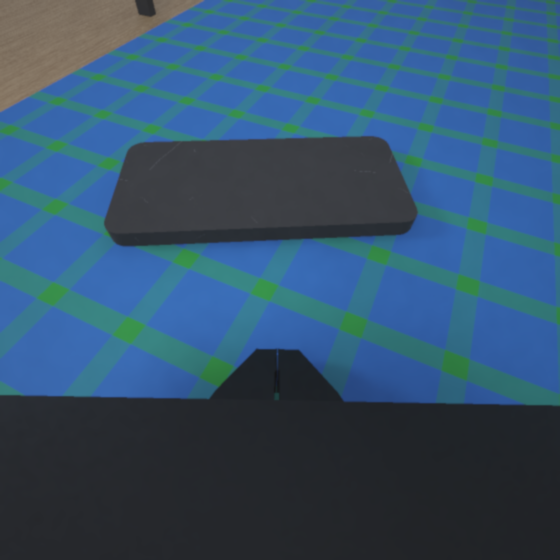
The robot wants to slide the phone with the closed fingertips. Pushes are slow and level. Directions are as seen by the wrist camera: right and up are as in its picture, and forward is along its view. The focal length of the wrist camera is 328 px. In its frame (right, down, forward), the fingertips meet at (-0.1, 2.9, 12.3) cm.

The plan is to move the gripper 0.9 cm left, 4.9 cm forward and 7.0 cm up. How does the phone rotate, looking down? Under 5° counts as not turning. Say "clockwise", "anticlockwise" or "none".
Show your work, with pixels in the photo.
The push goes from (277, 358) to (260, 202).
In the photo, it goes mostly up.
The center of mass is at (262, 184).
The push's line passes through the center of mass.
Pushing up, through the center of mass, slides it with almost no turn.
Answer: none

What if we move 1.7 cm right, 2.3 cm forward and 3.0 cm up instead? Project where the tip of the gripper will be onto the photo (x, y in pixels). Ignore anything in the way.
(316, 278)

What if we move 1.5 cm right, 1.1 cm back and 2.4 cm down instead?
(321, 436)
